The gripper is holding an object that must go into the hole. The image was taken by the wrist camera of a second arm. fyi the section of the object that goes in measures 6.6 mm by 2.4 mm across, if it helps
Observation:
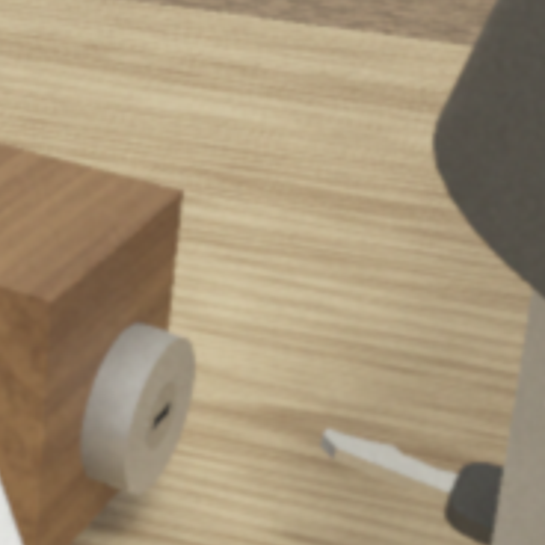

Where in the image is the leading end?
(323, 437)
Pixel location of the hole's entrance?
(161, 415)
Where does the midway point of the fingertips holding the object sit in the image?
(527, 537)
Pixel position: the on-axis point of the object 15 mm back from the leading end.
(412, 472)
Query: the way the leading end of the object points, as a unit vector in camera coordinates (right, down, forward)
[-0.86, -0.34, 0.37]
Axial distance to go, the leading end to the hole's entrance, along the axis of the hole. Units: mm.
28 mm
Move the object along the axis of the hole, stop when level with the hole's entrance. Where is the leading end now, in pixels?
(166, 386)
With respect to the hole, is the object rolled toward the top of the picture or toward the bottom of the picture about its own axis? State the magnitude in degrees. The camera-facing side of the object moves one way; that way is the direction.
Hard to tell from this view: somewhere between 25° up and 10° down. I'd look again from closer, or from another side.
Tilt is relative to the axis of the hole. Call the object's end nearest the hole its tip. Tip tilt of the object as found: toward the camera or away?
As found, the tip is tilted 6° toward the camera.
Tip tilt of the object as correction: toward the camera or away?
As correction, the tip should be tilted 6° away from the camera.
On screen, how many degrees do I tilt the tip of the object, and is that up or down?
4°, down
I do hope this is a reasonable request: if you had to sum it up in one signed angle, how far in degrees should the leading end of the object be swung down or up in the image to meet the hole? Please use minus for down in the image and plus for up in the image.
-4°
